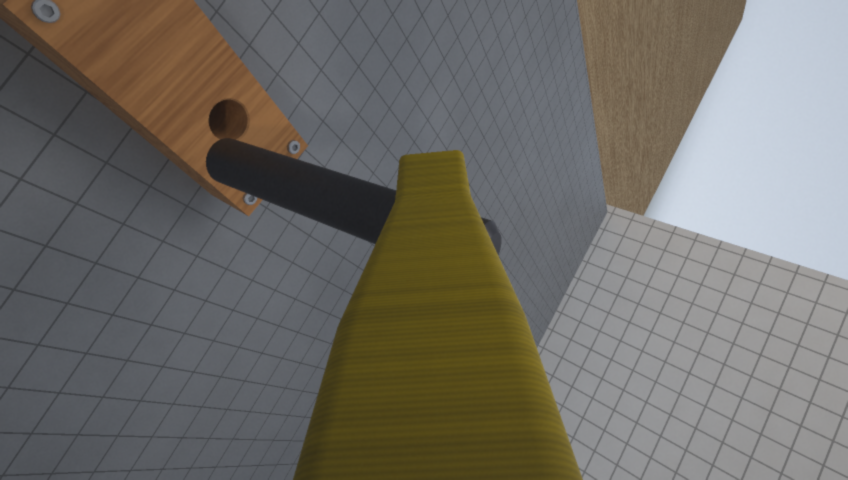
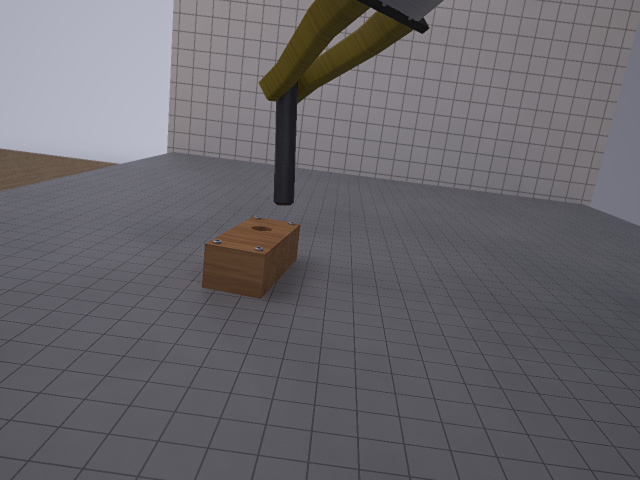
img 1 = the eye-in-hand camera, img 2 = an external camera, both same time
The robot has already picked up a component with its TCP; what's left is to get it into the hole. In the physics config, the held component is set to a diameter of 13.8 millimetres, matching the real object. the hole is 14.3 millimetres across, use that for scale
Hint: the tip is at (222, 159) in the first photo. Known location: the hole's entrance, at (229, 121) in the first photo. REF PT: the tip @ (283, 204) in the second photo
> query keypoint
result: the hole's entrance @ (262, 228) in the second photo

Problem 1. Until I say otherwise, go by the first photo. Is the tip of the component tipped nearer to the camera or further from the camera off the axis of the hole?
Nearer
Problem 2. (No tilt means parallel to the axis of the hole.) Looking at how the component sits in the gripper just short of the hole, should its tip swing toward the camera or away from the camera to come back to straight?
Its tip should swing 4.7° away from the camera.
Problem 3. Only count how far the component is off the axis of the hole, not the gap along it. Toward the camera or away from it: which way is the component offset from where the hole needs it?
Toward
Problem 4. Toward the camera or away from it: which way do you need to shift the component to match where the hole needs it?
Away
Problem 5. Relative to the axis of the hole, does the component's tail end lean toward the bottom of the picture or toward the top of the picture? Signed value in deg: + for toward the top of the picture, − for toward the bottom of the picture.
3.8
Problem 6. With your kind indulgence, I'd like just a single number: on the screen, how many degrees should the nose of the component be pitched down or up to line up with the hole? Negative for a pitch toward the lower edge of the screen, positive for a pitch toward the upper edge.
+3.8°
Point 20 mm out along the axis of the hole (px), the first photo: (263, 134)
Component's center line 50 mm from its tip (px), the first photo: (346, 203)
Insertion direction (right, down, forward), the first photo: [-0.76, -0.35, 0.54]
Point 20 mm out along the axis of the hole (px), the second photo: (264, 200)
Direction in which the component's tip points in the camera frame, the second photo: [-0.04, 0.98, 0.19]
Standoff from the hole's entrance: 19.7 mm
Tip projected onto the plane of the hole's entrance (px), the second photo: (280, 233)
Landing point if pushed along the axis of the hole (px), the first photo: (190, 144)
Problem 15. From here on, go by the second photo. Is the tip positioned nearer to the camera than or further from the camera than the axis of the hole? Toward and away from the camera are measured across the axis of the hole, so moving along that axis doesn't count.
Nearer
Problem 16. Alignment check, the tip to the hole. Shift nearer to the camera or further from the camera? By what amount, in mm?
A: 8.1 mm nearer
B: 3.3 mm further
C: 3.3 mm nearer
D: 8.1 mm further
D
